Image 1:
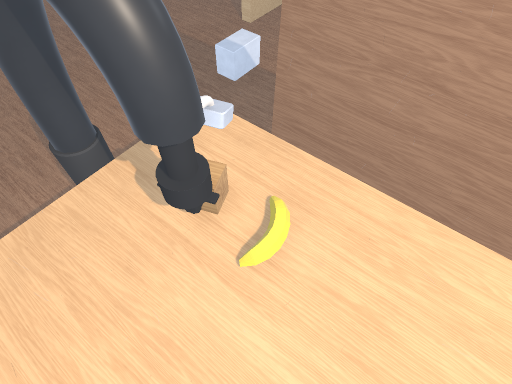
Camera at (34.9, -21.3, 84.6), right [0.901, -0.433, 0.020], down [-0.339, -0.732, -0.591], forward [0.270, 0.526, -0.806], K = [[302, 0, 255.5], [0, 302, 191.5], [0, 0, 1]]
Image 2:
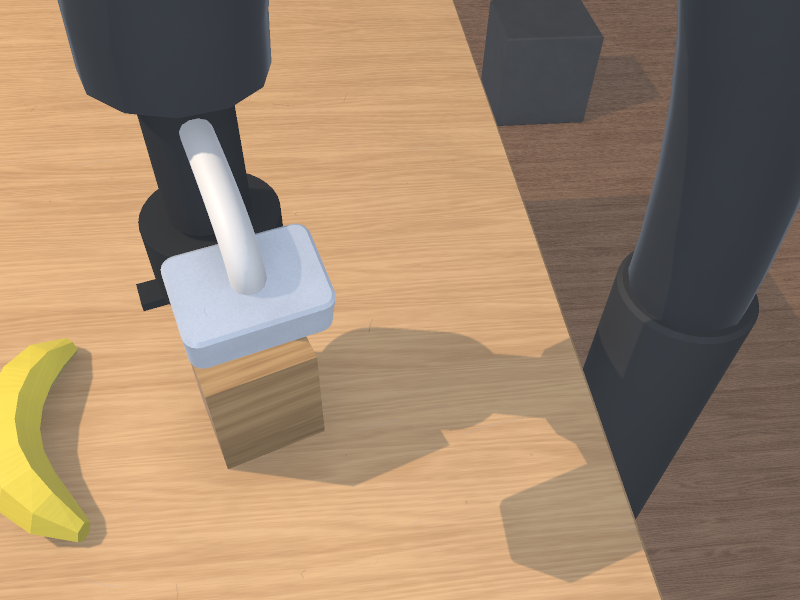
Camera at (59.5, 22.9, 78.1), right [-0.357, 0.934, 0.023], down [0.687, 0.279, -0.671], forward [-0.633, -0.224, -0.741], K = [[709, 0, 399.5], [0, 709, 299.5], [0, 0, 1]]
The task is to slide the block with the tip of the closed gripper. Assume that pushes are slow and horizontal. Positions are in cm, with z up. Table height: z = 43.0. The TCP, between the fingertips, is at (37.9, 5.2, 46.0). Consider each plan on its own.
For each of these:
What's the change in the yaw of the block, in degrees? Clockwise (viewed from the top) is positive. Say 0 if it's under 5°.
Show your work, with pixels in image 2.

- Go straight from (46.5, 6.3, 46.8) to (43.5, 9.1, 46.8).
Center of mass: (255, 380)
Path: (166, 450) to (247, 419)
Looking along the push, its line passes 2.4 cm right of the center of mass.
Pushing on the right turns it counterclockwise.
Answer: -38

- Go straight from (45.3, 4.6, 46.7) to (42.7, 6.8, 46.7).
Center of mass: (255, 380)
Path: (151, 420) to (216, 394)
Looking along the push, its line passes 0.1 cm right of the center of mass.
That leaves almost no lever to turn it.
Answer: 0

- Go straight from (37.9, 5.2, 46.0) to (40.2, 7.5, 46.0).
Center of mass: (255, 380)
Path: (237, 329) to (252, 371)
Looking along the push, its line passes 0.1 cm left of the center of mass.
That leaves almost no lever to turn it.
Answer: 0
